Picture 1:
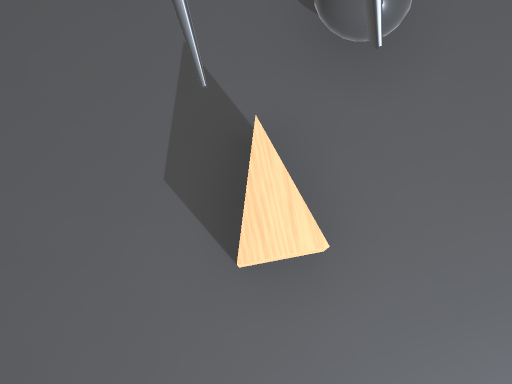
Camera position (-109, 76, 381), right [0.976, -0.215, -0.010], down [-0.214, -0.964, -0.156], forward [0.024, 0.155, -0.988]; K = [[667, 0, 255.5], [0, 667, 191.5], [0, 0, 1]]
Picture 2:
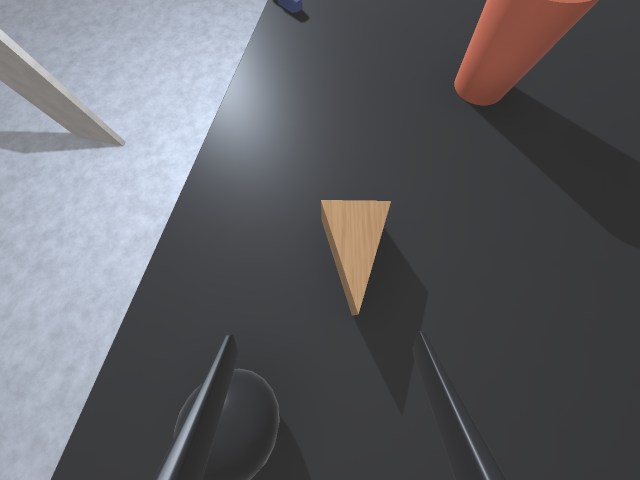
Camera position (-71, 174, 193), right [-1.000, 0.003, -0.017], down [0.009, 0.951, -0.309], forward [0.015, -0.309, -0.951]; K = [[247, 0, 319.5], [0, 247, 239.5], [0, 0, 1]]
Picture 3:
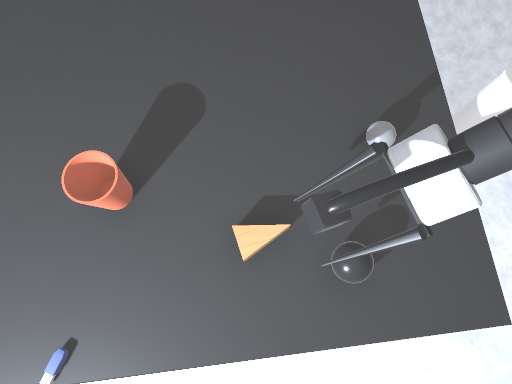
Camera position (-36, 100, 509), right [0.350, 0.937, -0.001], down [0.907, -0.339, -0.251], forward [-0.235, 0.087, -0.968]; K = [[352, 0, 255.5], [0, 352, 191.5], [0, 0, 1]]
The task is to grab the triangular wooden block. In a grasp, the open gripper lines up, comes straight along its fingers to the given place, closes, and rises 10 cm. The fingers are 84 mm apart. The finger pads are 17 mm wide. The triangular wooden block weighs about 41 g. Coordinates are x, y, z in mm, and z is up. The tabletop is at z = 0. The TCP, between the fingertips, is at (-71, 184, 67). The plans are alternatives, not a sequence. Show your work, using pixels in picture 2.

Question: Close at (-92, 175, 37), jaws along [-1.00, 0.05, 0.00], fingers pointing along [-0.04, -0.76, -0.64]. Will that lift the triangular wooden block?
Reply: Open fingertips: (289, 317) and (430, 325)
Their height above the table: 37 mm
Way in: clear.
Between the pads: nothing. They close 3 mm short of it.
Answer: No.

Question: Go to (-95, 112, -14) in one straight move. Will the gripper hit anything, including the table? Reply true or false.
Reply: Path of the gripper's tip: (324, 341) to (351, 245)
Height above the table: 67 mm to -14 mm
After 85 mm, a finger hits the table at (292, 269).
Answer: true

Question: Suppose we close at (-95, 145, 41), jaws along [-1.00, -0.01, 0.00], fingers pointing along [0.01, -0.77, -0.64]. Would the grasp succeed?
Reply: Open fingertips: (295, 272) and (431, 269)
Their height above the table: 41 mm
Way in: clear.
The fingers overlap it by 3 mm from their tips.
They meet a corner or a slope.
That's too steep for friction to hold.
Answer: No

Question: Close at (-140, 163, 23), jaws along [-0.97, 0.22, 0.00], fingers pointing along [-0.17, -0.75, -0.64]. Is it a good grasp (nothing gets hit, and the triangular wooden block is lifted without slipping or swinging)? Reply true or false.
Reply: Open fingertips: (365, 287) and (493, 315)
Their height above the table: 23 mm
Way in: a finger hits the triangular wooden block at (360, 306).
Answer: false

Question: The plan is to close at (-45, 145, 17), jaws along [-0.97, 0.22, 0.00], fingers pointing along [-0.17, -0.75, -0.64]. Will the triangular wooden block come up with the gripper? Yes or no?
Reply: Open fingertips: (232, 264) and (345, 289)
Their height above the table: 17 mm
Way in: a finger hits the triangular wooden block at (350, 293).
Answer: No

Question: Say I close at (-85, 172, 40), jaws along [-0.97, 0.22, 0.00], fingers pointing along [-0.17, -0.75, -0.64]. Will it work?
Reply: Open fingertips: (279, 299) and (420, 332)
Their height above the table: 40 mm
Way in: clear.
Between the pads: nothing. They close 4 mm short of it.
Answer: No

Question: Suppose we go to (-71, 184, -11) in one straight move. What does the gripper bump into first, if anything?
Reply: Path of the gripper's tip: (324, 341) to (324, 333)
Height above the table: 67 mm to -11 mm
After 31 mm, a finger hits the ball at (233, 407).
Answer: The ball

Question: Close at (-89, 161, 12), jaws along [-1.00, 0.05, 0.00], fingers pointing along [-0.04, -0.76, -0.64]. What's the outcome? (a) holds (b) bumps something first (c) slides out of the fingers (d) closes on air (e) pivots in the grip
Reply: Open fingertips: (290, 298) and (409, 304)
Their height above the table: 12 mm
Way in: clear.
The fingers overlap it by 19 mm from their tips.
Width at the pads: 7 mm
Once gripped, the pads press on it about 20° from head-on.
Weight: about 41 g
Center of mass: (353, 242)
The pads can hold that.
Answer: a
